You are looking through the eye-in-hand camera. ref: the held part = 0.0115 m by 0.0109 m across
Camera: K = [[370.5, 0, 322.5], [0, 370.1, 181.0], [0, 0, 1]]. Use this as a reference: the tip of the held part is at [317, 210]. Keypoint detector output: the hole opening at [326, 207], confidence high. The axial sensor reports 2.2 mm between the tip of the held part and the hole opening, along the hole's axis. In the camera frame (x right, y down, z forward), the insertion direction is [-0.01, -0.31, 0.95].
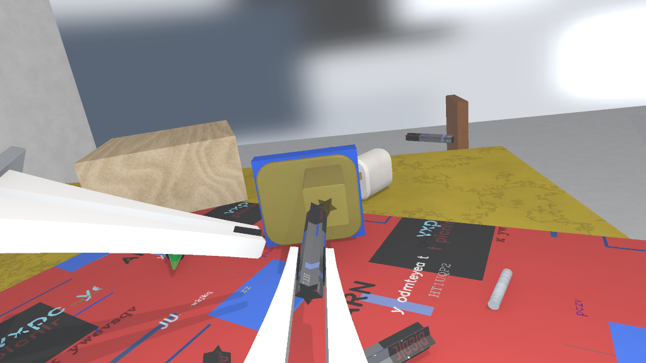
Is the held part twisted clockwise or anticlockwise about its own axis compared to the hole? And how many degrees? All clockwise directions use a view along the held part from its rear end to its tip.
clockwise, 10 deg
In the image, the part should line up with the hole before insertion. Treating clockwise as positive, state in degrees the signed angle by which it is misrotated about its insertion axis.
+10°
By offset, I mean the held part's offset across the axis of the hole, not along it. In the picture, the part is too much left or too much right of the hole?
Too much left
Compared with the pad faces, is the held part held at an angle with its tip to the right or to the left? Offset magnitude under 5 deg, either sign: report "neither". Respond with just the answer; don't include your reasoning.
neither
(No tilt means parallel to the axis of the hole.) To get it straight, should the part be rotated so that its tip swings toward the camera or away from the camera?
Away from the camera
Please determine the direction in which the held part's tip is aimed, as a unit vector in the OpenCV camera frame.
[0.04, -0.41, 0.91]
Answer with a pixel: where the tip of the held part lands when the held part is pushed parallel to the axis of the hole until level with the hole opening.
[317, 208]
